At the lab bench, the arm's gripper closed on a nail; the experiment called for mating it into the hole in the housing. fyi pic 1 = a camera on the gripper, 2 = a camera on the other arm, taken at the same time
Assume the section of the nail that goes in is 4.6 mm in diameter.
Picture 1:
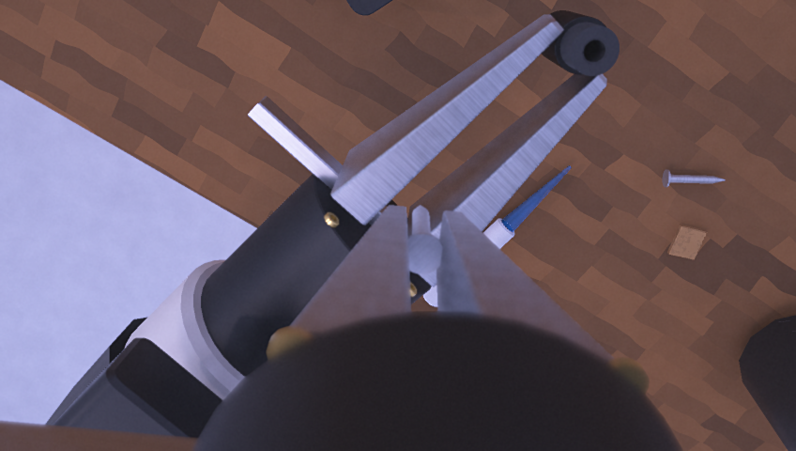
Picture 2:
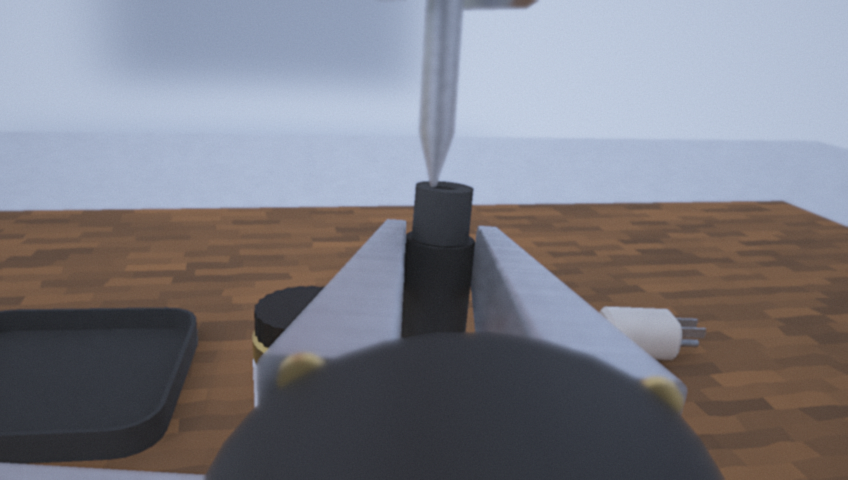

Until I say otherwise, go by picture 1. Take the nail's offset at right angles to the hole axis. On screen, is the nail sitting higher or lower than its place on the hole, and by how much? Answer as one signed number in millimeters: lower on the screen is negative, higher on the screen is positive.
-40 mm

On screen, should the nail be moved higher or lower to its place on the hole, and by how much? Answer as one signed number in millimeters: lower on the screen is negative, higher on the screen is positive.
+40 mm

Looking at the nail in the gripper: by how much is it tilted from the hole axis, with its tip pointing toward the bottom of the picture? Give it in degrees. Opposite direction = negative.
+1

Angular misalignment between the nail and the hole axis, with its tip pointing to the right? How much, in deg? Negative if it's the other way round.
+1

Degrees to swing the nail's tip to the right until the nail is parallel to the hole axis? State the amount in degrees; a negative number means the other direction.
-1
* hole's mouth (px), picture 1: (595, 51)
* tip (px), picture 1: (420, 206)
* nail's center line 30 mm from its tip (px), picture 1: (422, 250)
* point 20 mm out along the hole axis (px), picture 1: (619, 61)
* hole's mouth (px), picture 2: (444, 186)
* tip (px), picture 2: (433, 185)
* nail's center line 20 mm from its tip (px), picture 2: (443, 21)
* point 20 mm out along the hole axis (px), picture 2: (452, 95)
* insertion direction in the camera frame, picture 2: [-0.08, 0.96, 0.27]
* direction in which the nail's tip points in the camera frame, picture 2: [-0.06, 0.96, 0.27]
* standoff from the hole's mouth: 12 mm
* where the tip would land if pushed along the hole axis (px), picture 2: (425, 274)
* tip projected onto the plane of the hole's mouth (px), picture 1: (419, 191)
